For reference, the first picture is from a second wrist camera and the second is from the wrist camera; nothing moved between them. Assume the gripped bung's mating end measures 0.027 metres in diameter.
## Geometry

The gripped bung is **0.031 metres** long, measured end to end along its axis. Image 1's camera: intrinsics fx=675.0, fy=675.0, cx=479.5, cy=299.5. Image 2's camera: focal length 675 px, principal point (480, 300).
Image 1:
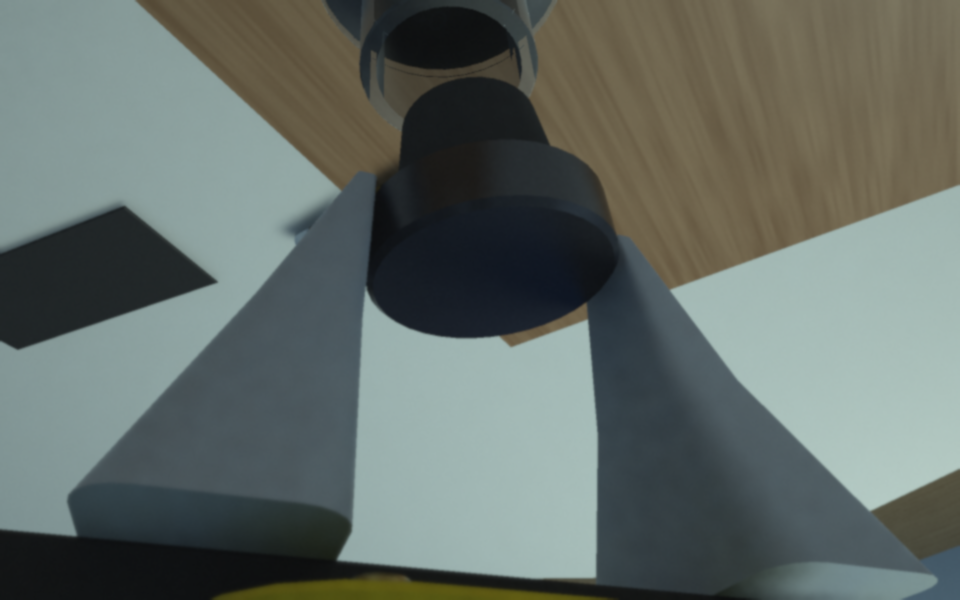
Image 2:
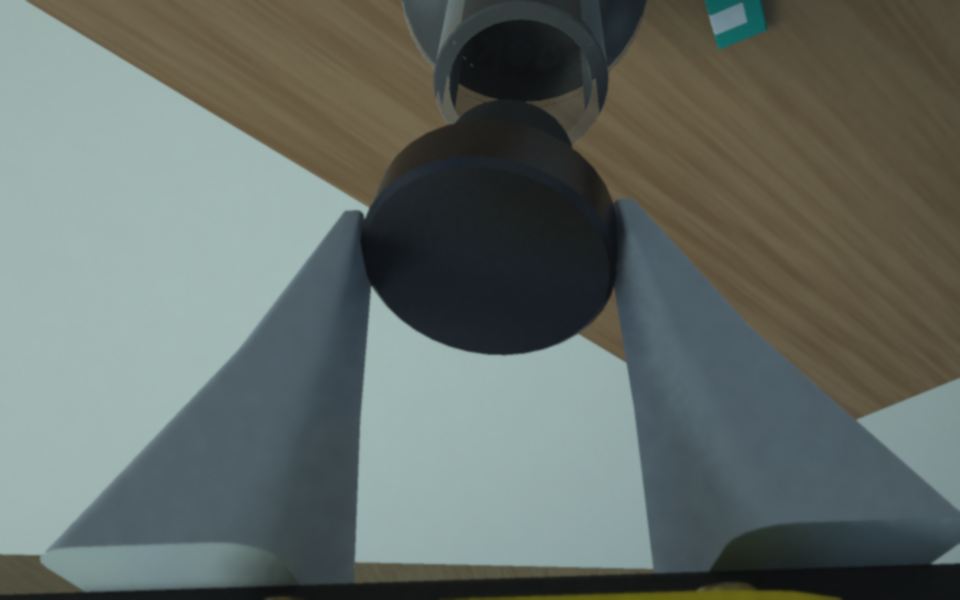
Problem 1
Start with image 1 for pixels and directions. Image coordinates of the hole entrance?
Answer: (449, 74)

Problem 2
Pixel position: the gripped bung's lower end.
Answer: (469, 130)

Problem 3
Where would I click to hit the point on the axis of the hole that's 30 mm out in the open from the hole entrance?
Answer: (459, 186)

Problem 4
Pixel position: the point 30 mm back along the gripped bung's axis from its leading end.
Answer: (493, 277)

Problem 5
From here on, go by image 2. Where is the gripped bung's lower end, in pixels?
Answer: (508, 159)

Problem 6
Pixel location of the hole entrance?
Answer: (520, 89)

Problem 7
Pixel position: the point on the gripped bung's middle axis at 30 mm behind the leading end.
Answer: (485, 269)

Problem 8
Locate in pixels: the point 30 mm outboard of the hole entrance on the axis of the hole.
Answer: (516, 186)

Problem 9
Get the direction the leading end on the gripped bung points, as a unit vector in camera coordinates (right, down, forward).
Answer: [0.14, -0.69, 0.71]

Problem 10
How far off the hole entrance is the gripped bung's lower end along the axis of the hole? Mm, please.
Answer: 18.8 mm

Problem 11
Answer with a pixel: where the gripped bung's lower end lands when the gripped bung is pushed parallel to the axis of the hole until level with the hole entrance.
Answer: (511, 102)

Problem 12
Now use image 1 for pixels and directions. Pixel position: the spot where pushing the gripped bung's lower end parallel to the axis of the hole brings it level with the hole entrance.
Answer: (462, 63)

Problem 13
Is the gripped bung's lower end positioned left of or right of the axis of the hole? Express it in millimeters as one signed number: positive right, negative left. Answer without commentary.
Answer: 2.6

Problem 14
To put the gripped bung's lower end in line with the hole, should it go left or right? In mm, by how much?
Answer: Left, 2.6 mm

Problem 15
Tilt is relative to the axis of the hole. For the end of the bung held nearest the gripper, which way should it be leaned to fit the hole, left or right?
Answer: left

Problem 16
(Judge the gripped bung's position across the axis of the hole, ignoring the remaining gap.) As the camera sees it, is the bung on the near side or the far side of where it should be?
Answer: the near side

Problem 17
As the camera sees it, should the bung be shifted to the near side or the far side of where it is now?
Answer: the far side

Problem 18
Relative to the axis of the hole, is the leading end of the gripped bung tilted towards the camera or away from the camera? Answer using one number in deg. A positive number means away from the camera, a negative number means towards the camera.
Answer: -6

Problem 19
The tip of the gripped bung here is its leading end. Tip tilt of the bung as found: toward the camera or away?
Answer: As found, the tip is tilted 6° toward the camera.
